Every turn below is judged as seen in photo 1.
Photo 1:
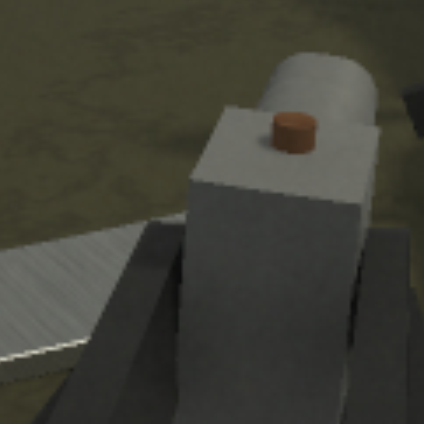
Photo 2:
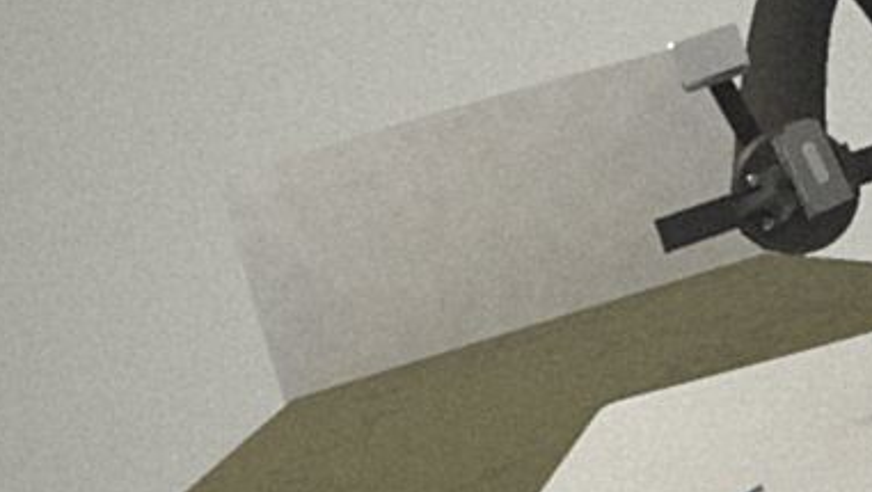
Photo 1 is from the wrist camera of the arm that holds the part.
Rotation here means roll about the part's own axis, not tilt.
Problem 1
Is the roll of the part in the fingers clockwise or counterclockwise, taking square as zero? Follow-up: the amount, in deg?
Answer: Clockwise, 6.5°

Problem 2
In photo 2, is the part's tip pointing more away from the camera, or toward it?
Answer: Toward
